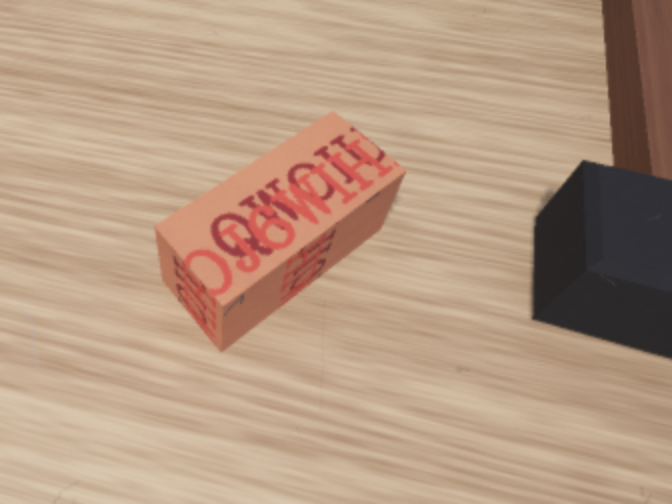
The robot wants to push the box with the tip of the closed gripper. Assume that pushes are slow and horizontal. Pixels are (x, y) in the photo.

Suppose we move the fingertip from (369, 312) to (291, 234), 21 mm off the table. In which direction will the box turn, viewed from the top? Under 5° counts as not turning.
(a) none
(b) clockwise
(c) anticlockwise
a
